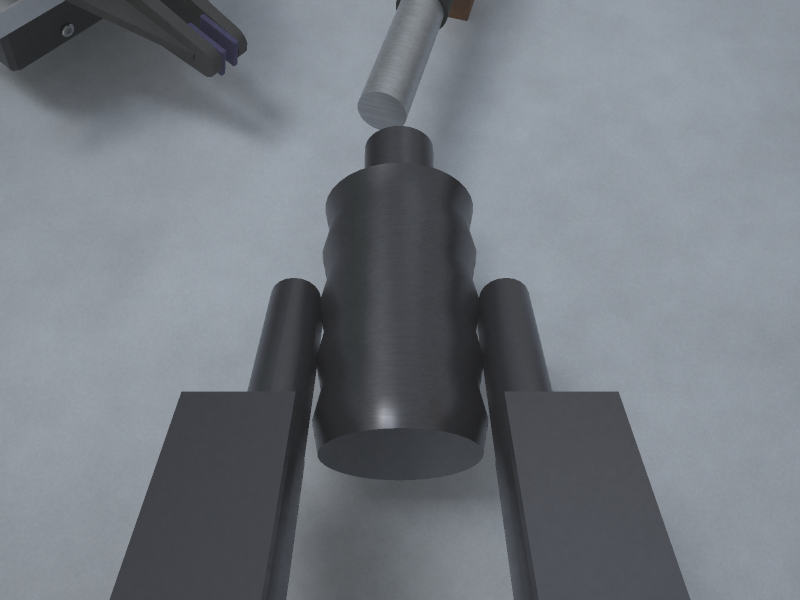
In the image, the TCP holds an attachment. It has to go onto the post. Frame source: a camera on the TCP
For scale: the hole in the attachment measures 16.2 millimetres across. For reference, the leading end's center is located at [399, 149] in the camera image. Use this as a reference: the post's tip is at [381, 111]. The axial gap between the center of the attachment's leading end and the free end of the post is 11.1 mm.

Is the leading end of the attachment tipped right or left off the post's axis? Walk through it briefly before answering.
Leading end at [399, 149]
50 mm back along its center line: [399, 300]
If it were straight, that would be at [347, 293]
The difference has a component of 51.3 px right
At about 3.99 px/mm, that's 51.3 / 3.99 = 12.9 mm
Its back end leans asin(12.9 / 50) = 15° that way, so its leading end points left
Answer: Left
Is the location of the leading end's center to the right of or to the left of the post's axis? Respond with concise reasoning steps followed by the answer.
Leading end at [399, 149], post at [381, 111]
Gap along the axis ≈ 11.1 mm
Pushed straight on, it lands at [408, 122]
Its miss has a component of 28.8 px right
Scale that way ≈ 3.42 px/mm
Offset = 28.8 / 3.42 = 8.4 mm
Answer: Right
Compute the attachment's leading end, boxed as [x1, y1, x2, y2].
[365, 125, 432, 172]
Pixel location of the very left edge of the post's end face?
[358, 102]
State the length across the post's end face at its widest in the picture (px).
51
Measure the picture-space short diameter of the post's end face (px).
36
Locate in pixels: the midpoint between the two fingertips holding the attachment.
[399, 304]
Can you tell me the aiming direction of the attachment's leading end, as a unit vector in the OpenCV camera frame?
[0.00, -0.86, 0.51]
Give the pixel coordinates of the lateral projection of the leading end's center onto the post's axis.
[371, 138]
